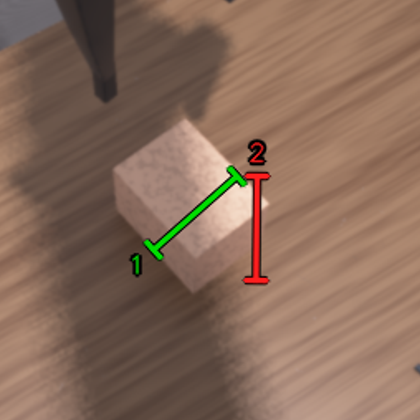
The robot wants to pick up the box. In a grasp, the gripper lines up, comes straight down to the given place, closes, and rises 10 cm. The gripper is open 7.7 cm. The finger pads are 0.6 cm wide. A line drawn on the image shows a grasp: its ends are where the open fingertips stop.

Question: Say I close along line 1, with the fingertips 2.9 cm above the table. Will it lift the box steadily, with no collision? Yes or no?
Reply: Yes
